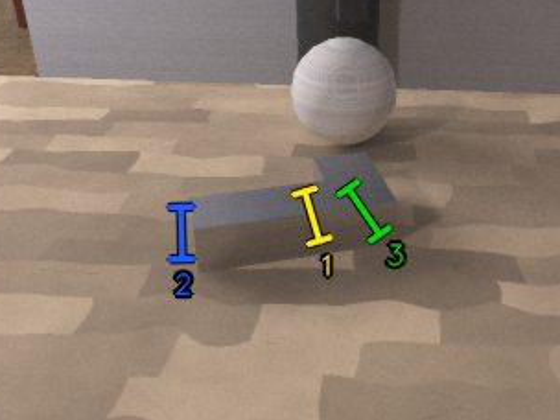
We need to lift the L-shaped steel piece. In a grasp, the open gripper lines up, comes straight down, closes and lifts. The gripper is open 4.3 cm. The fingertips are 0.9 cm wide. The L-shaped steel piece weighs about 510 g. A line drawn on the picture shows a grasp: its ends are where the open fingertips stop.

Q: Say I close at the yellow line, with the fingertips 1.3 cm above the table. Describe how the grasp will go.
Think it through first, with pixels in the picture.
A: Open fingertips: (304, 191) and (319, 240)
Way in: clear.
The fingers overlap it by 0.8 cm from their tips.
Width at the pads: 2.7 cm
Once gripped, the pads press on it head-on.
Weight: about 510 g
Center of mass: (306, 212), 0.5 cm horizontally from the middle of where it's gripped
The pads can hold that.
Answer: It's held firmly, and lifts cleanly.
